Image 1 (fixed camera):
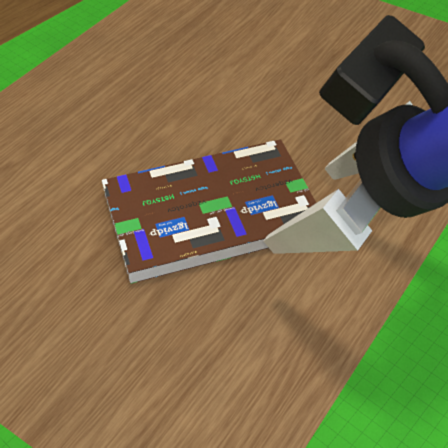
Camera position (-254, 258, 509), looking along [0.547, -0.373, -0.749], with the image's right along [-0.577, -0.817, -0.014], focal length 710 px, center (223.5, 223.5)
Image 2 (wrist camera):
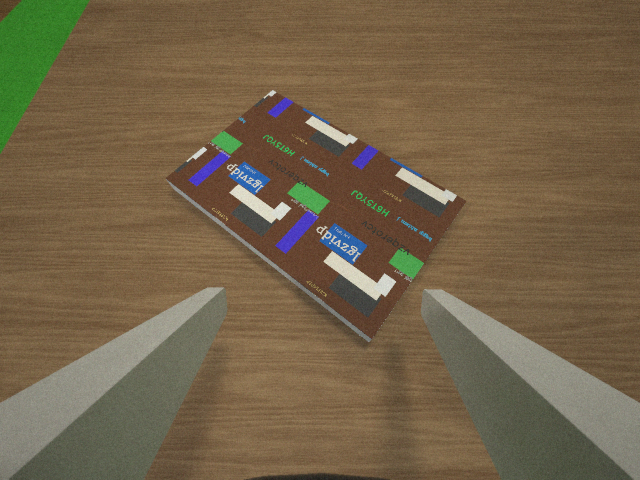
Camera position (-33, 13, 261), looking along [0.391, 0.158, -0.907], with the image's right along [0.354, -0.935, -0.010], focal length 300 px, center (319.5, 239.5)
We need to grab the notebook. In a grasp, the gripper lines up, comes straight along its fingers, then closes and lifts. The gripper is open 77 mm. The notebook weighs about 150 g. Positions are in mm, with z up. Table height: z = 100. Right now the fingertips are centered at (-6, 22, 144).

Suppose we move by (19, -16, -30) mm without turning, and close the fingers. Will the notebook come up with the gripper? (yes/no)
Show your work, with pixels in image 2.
Open fingertips: (289, 290) and (442, 291)
Their height above the table: 14 mm
Way in: clear.
The fingers overlap it by 3 mm from their tips.
They meet a corner or a slope.
That's too steep for friction to hold.
Answer: no
